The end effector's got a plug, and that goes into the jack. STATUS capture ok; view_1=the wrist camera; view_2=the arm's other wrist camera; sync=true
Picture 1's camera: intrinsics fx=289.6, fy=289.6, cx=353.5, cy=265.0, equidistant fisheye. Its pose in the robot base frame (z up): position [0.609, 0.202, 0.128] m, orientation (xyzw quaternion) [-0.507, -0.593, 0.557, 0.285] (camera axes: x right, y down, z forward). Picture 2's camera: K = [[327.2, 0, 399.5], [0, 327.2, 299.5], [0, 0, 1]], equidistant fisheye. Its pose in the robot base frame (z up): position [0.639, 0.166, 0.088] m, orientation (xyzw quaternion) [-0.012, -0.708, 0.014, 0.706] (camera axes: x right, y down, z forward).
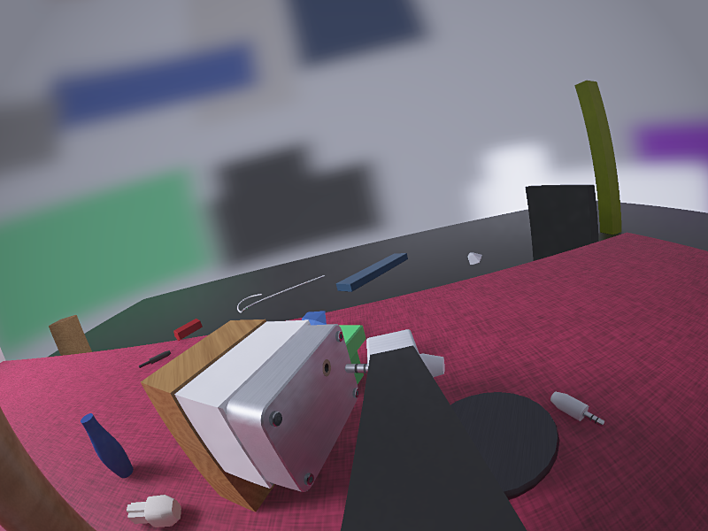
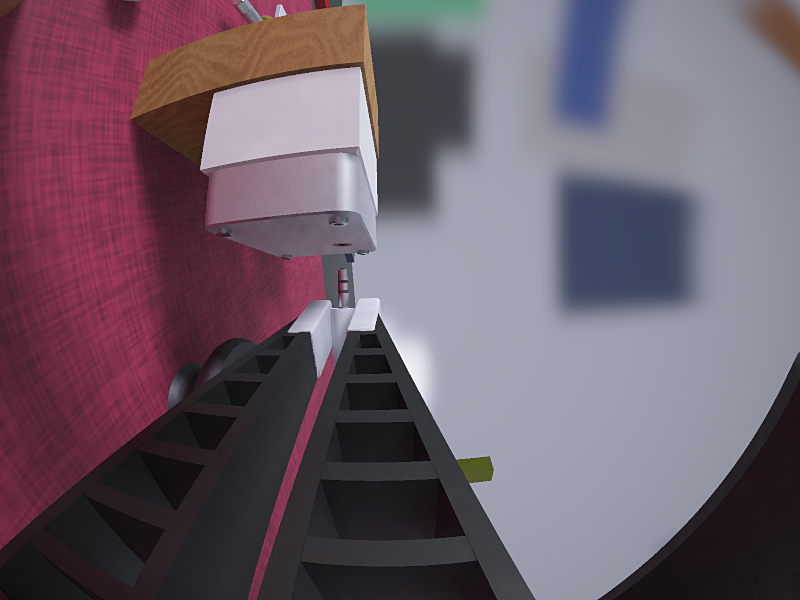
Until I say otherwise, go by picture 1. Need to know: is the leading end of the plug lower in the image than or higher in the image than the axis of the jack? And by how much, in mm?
Lower, 0.1 mm
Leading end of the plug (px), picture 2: (342, 268)
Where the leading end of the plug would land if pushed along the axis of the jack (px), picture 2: (342, 244)
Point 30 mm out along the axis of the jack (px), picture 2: (344, 329)
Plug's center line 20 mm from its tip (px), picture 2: (344, 325)
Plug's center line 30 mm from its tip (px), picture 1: (423, 366)
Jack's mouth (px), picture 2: (342, 244)
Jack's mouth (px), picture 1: (326, 367)
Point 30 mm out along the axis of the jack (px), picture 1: (400, 367)
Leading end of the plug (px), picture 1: (346, 368)
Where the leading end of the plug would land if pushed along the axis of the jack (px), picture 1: (326, 367)
